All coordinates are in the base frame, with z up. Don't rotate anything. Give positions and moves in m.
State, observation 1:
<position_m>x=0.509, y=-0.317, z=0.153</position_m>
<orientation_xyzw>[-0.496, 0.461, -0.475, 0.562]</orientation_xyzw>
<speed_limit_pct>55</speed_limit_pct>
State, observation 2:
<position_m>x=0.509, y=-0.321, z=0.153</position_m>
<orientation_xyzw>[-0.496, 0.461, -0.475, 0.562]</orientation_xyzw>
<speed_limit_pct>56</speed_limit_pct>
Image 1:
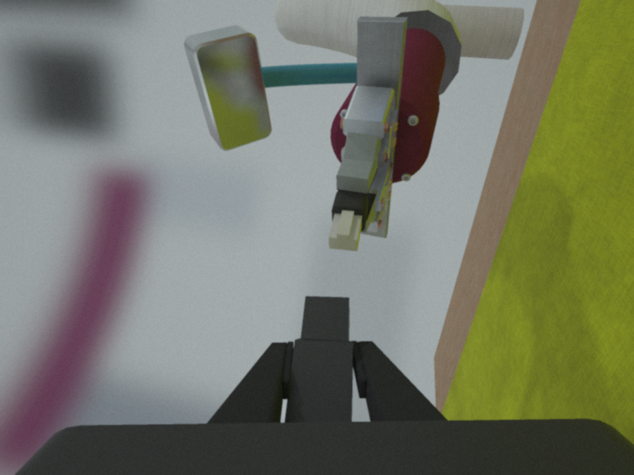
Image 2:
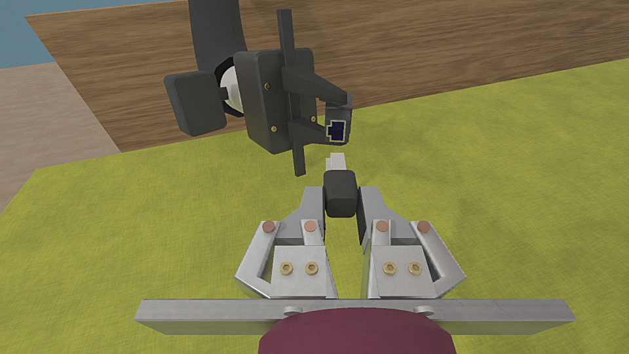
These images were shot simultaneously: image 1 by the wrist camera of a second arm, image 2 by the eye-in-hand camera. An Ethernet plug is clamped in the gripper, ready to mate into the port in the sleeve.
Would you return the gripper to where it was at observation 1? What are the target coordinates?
x=0.509, y=-0.317, z=0.153
